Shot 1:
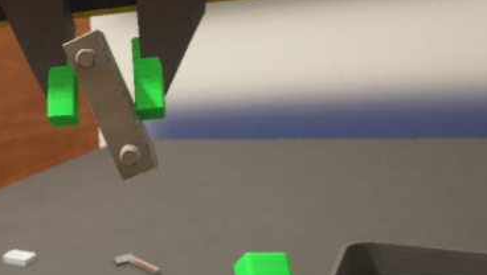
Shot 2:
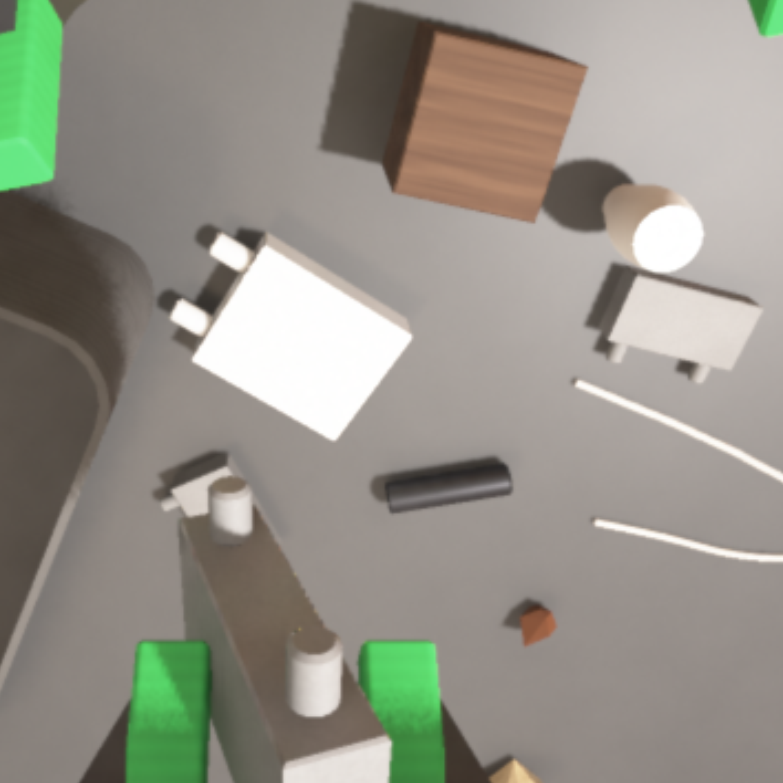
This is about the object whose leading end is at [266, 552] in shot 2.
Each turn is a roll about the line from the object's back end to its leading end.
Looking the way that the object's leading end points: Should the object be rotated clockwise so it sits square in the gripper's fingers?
No
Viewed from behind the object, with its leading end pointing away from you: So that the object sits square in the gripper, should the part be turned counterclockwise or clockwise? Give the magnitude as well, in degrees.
19° counterclockwise
